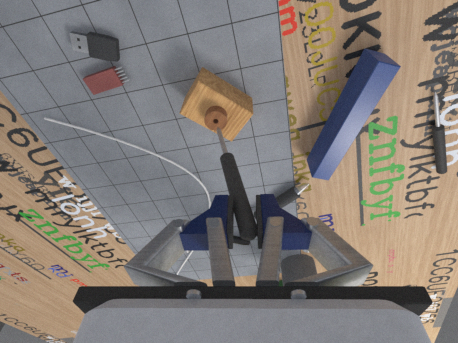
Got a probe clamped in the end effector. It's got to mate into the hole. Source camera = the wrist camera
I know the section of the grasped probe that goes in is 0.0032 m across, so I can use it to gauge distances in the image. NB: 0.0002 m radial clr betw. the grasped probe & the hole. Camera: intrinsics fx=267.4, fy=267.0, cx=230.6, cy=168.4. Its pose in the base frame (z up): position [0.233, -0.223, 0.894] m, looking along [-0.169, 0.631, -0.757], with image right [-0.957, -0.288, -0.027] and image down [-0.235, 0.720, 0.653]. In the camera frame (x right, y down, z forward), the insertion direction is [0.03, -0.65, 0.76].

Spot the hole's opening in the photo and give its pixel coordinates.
(215, 121)

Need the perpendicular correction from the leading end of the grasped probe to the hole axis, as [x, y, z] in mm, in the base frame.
[1.9, 0.8, 0.0]

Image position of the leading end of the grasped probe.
(217, 126)

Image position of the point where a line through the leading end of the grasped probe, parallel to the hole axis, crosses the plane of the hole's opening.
(218, 121)

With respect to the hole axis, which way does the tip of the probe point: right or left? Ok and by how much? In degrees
left, 12°

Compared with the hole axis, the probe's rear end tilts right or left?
right

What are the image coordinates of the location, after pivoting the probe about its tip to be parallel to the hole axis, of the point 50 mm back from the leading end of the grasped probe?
(211, 174)

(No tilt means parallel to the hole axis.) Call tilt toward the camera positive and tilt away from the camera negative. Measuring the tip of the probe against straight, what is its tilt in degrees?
-2°

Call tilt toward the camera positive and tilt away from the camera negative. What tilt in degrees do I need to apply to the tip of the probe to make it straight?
+2°

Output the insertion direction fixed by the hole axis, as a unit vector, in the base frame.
[0.00, 0.00, -1.00]

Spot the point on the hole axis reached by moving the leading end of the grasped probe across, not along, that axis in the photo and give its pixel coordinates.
(214, 127)

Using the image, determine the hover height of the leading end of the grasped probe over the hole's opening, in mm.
8 mm

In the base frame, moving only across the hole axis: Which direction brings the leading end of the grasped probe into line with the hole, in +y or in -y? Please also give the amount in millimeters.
+y, 1 mm

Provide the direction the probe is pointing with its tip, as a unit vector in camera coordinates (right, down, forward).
[-0.19, -0.64, 0.75]

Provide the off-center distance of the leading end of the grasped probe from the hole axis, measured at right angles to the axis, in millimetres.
2 mm
